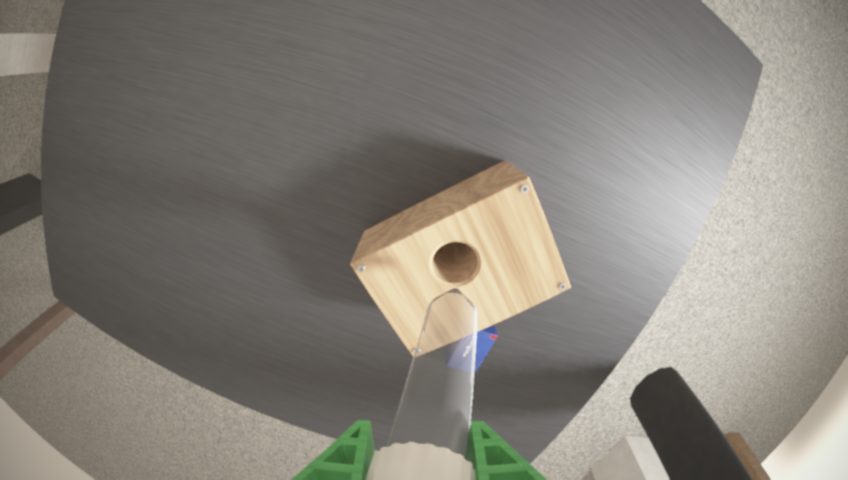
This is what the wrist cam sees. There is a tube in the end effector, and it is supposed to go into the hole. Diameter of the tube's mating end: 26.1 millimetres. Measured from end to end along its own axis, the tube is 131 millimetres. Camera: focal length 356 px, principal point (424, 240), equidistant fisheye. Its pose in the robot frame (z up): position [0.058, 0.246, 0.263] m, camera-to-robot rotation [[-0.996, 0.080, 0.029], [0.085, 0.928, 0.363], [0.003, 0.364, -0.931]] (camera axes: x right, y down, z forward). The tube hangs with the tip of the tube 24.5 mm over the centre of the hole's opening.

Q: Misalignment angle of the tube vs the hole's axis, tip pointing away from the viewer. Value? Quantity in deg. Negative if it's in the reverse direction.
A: 2
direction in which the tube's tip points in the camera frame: [0.16, -0.35, 0.92]
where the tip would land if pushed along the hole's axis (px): (452, 273)
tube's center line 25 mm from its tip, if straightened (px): (459, 317)
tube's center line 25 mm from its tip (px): (451, 316)
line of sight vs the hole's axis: 26°
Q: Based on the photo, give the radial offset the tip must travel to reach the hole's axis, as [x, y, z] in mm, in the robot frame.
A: [-2.3, -6.3, 0.0]
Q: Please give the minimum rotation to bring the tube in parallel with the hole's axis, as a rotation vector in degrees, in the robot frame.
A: [-1, -9, 0]
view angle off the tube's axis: 30°
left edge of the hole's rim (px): (432, 268)
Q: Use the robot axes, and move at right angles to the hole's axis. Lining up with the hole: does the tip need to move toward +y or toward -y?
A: -y
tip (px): (455, 292)
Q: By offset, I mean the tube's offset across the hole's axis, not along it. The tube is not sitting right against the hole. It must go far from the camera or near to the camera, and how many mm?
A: Near to the camera, by 6.0 mm.
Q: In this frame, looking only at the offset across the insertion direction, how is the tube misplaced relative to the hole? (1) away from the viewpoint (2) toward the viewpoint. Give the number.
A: 1
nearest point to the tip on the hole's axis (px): (458, 282)
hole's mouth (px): (455, 264)
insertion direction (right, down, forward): [0.00, -0.36, 0.93]
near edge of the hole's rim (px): (451, 243)
